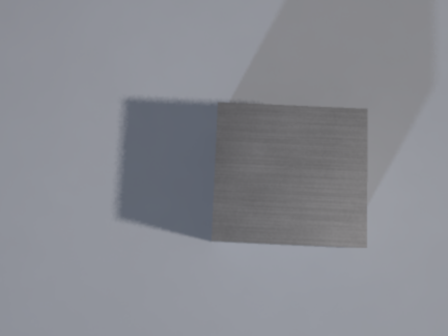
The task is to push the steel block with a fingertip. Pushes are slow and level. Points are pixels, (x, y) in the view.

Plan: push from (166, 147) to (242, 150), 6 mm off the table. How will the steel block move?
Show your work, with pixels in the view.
In the view, it goes mostly right.
The center of mass is at (284, 179). Projected to the push's height, it's at (280, 183).
The push's line passes above the center of mass.
Pushing right, above the center of mass, turns it clockwise.
Answer: It slides, and turns clockwise by about 10° (seen from above).
